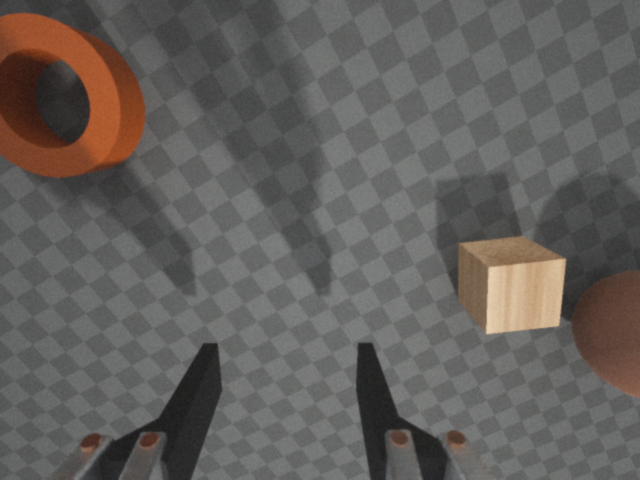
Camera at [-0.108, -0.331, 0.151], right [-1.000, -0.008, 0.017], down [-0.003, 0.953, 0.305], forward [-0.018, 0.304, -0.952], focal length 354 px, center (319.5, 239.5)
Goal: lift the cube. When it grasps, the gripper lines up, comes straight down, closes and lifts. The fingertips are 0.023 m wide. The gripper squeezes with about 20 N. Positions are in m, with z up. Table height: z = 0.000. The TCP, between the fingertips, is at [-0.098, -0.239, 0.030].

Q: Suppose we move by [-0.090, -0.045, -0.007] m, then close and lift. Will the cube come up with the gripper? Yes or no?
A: Yes

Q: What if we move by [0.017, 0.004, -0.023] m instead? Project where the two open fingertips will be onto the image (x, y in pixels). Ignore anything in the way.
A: [196, 343] and [314, 343]

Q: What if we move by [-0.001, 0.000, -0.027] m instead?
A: [235, 330] and [351, 330]
